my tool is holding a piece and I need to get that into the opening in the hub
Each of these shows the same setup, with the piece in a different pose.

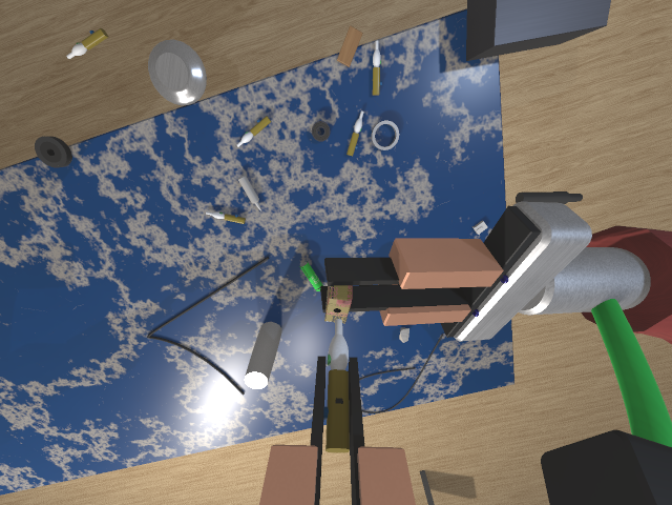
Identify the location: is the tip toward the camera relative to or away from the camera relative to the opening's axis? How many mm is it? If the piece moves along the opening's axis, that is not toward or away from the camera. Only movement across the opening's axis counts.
toward, 1.5 mm

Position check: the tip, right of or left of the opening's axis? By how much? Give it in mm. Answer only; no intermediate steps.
right, 1.1 mm

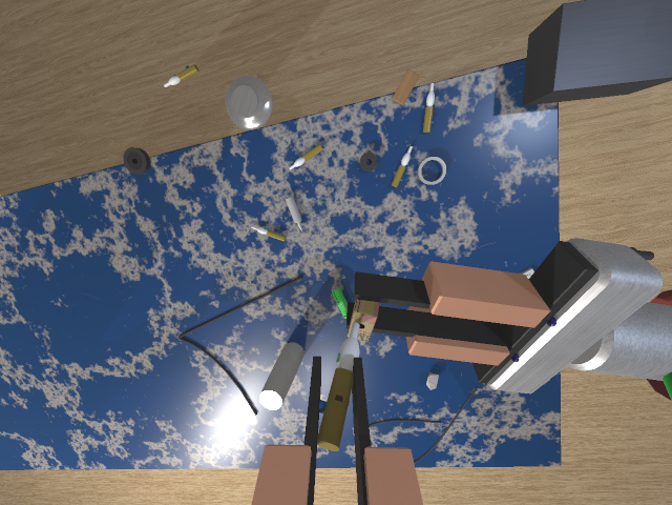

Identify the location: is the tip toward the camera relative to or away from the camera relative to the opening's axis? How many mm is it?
toward, 0.6 mm

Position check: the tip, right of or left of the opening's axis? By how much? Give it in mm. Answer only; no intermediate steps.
left, 2.6 mm

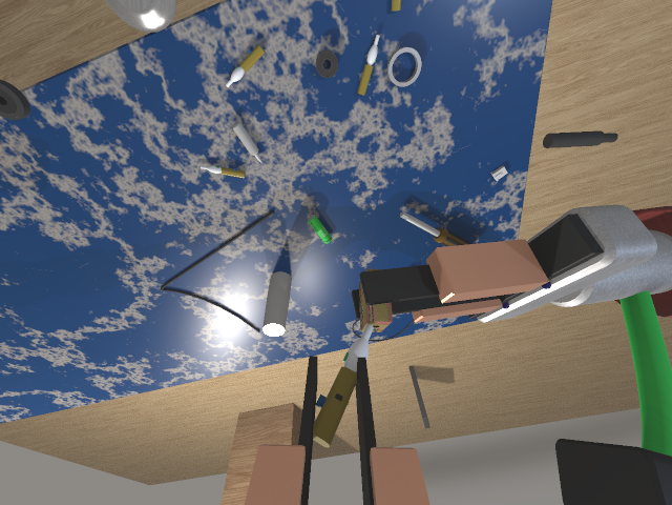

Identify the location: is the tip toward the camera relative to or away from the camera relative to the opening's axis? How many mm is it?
toward, 5.2 mm

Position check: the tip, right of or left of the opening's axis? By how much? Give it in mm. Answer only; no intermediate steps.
left, 2.7 mm

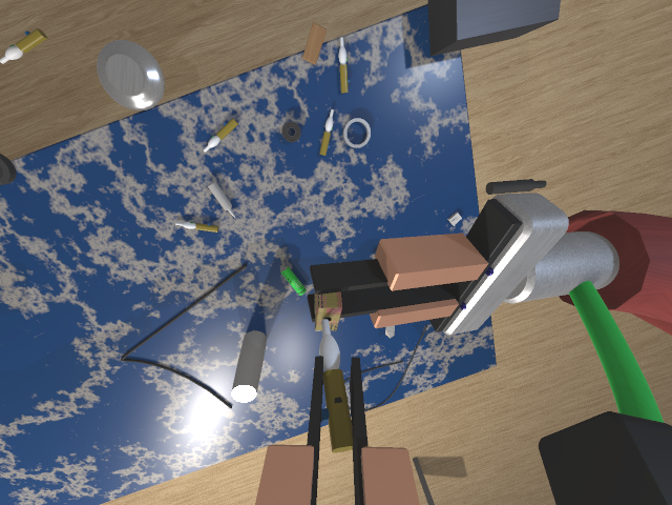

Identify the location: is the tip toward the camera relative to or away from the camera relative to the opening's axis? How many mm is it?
toward, 0.2 mm

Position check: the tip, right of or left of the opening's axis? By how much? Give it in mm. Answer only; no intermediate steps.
left, 1.4 mm

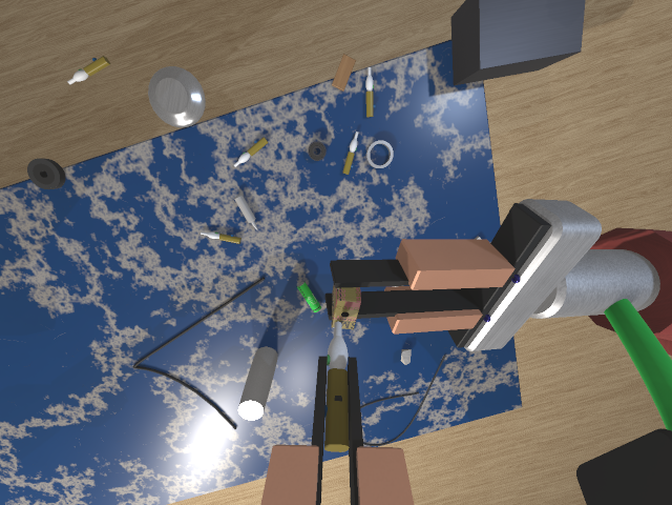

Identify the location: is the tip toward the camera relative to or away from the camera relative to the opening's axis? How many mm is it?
away, 7.1 mm

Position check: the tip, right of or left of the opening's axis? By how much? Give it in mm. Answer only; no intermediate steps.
left, 3.7 mm

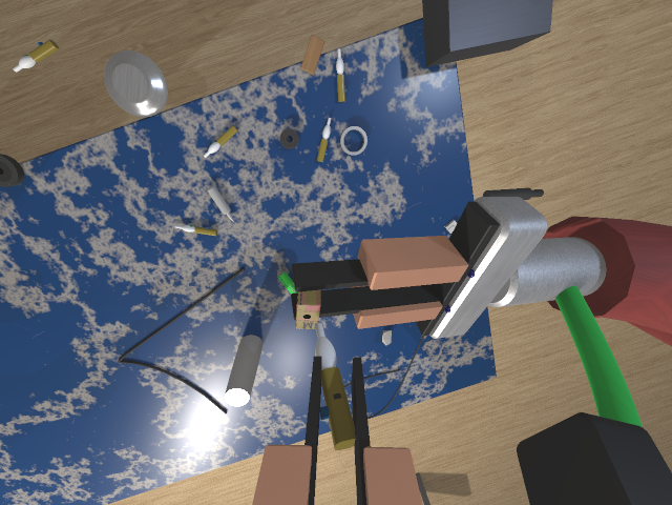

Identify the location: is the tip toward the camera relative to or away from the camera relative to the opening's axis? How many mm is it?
away, 1.9 mm

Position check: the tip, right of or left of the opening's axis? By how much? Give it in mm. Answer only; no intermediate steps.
right, 6.1 mm

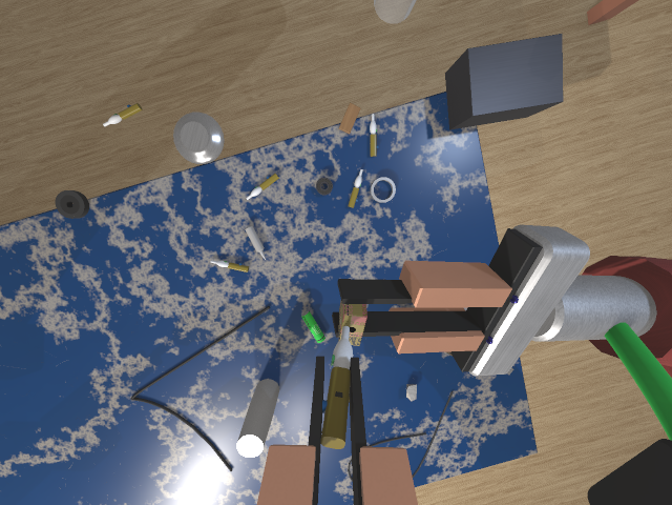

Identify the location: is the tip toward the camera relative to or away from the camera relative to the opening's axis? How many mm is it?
toward, 1.3 mm

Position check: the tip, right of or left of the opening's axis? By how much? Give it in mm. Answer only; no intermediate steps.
left, 3.0 mm

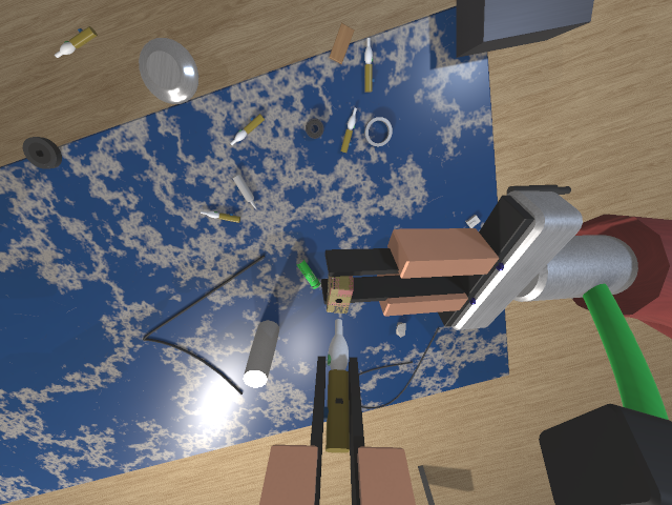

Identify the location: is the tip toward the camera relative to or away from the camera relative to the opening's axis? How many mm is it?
0.0 mm

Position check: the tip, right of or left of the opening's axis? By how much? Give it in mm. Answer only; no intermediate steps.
0.0 mm
